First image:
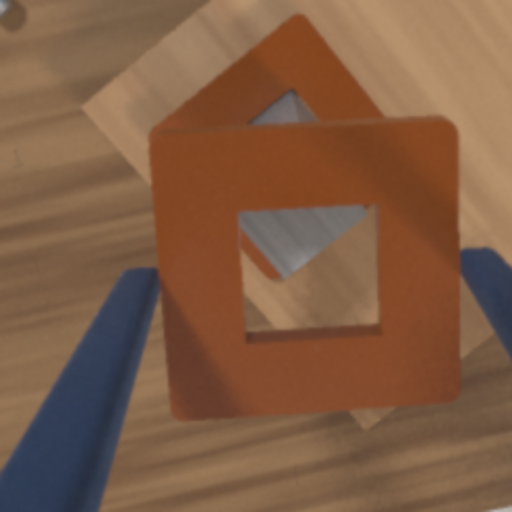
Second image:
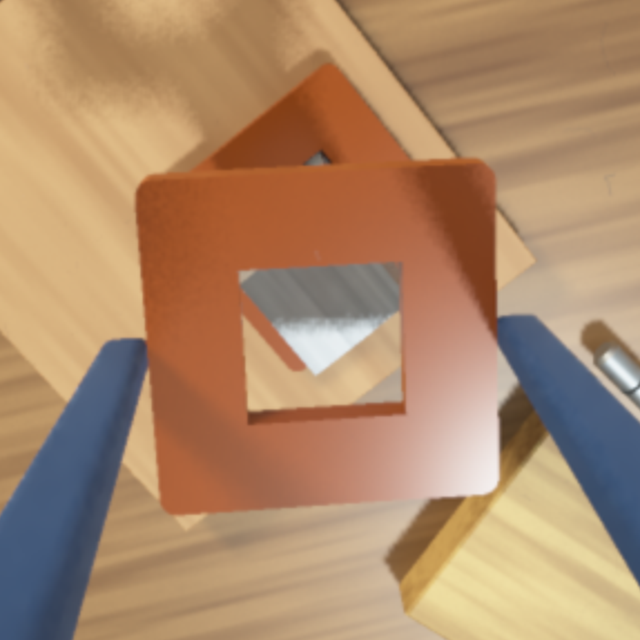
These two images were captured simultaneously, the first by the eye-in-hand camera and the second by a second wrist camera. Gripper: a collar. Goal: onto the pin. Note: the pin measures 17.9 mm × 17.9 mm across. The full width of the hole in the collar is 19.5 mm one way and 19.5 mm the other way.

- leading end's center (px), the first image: (309, 264)
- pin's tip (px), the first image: (292, 208)
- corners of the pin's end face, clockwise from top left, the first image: (217, 200), (301, 134), (367, 215), (284, 279)
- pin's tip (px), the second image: (325, 293)
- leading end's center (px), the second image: (322, 332)
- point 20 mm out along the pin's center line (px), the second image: (333, 338)
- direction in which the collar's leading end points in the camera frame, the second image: [-0.07, -0.23, 0.97]
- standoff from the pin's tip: 23.4 mm
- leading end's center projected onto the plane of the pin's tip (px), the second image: (314, 280)
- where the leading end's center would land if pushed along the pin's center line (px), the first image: (302, 219)
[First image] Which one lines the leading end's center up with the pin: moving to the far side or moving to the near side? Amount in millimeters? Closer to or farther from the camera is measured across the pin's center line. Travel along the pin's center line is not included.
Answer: 2.2 mm to the near side
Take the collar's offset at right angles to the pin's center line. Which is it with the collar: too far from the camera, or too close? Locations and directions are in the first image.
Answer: Too far from the camera, 2.2 mm.
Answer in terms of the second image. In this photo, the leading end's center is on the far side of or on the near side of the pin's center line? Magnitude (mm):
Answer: 2.2 mm to the near side
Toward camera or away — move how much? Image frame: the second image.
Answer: 2.2 mm away from the camera.
